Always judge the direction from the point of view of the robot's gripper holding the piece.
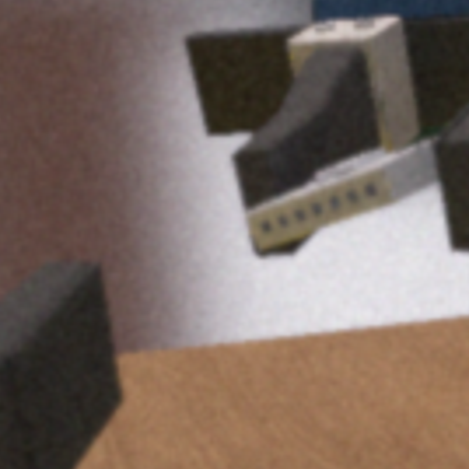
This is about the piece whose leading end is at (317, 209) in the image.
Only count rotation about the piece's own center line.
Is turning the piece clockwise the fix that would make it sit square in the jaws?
No

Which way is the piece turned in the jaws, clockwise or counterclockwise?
Clockwise
